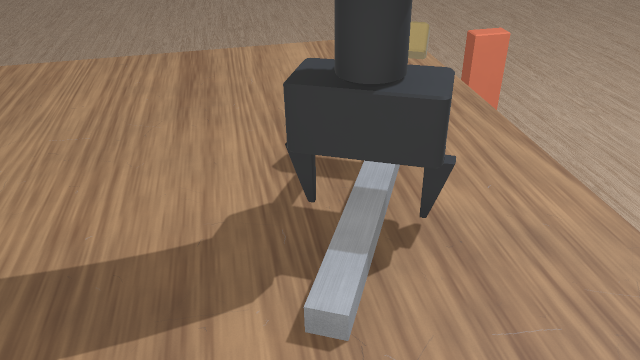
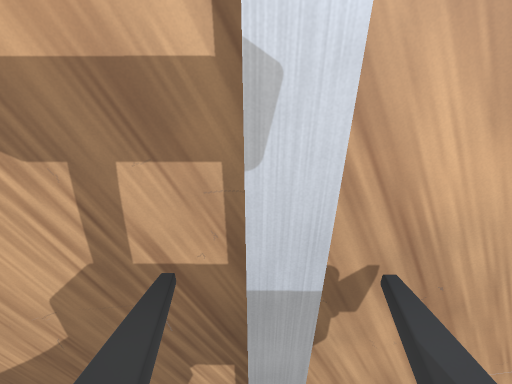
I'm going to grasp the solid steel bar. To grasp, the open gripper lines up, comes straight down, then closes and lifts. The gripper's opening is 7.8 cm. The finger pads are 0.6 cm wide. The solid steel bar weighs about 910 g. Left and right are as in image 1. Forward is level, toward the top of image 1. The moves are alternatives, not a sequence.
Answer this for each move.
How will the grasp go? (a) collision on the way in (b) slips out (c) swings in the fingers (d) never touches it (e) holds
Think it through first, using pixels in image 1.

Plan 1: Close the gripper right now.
Open fingertips: (315, 200) and (419, 215)
Their height above the table: 0.7 cm
Way in: clear.
The fingers overlap it by 1.3 cm from their tips.
Width at the pads: 2.4 cm
Once gripped, the pads press on it head-on.
Weight: about 910 g
Center of mass: (367, 205), 0.1 cm horizontally from the middle of where it's gripped
The pads can hold that.
Answer: e

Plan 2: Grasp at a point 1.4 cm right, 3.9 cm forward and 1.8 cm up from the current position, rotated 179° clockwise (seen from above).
Open fingertips: (331, 154) and (431, 164)
Their height above the table: 2.6 cm
Way in: clear.
Between the pads: nothing. They close 0.6 cm short of it.
Answer: d
